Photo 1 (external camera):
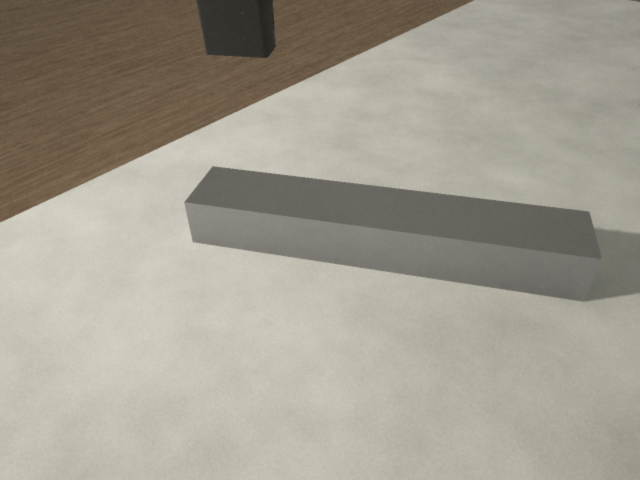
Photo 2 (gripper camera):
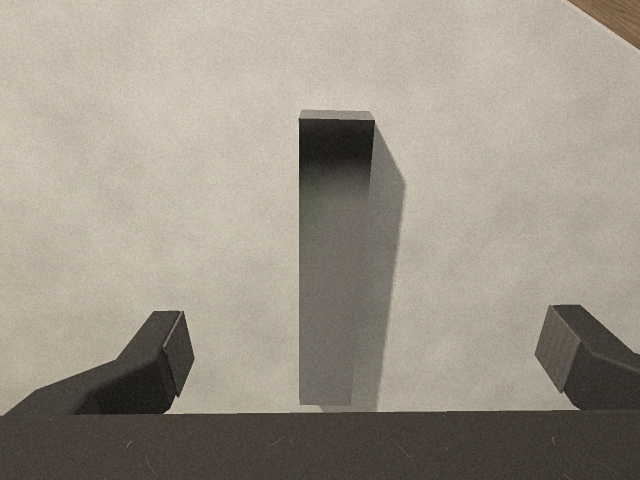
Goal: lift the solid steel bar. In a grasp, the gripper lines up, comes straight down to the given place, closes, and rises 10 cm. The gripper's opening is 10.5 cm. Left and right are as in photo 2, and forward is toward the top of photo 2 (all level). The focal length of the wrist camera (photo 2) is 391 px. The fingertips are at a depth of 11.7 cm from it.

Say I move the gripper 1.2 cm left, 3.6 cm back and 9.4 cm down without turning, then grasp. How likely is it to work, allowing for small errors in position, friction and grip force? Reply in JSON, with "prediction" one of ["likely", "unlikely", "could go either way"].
{"prediction": "likely"}
